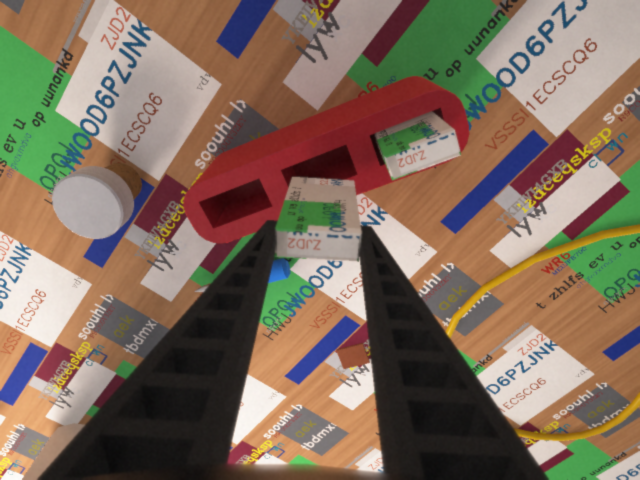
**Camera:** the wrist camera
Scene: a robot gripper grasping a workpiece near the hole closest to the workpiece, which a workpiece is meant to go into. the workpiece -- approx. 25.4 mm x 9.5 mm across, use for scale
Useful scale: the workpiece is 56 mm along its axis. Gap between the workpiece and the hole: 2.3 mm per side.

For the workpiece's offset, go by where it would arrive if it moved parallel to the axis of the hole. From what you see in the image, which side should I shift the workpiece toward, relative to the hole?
The left
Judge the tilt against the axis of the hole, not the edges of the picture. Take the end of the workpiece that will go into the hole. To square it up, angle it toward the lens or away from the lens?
Toward the lens
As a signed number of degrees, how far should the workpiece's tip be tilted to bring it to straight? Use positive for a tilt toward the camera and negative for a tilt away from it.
+2°
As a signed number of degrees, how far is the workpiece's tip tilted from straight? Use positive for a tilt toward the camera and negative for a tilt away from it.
-2°
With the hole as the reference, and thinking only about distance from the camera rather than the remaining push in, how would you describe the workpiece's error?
Further from the camera than the target
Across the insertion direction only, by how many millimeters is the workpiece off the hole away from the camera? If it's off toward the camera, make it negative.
+4.8 mm
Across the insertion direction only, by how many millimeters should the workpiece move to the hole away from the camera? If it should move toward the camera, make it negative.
-4.8 mm
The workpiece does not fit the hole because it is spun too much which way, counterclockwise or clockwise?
clockwise
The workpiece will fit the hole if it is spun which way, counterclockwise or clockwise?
counterclockwise
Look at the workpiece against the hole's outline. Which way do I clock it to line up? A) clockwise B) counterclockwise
B
